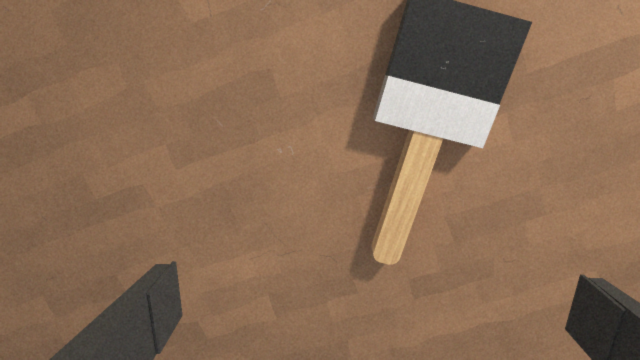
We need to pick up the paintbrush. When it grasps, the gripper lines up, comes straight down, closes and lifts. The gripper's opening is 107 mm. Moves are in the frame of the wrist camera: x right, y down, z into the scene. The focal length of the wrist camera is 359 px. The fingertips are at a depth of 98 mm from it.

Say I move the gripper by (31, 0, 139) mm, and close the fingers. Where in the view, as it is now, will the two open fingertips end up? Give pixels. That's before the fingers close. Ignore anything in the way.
(307, 224) and (469, 229)

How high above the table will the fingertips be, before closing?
6 mm

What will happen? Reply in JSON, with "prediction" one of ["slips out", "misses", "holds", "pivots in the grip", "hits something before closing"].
{"prediction": "holds"}

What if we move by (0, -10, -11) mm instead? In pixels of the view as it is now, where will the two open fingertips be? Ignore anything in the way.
(162, 261) and (604, 275)

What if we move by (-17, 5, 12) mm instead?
(140, 294) and (488, 306)
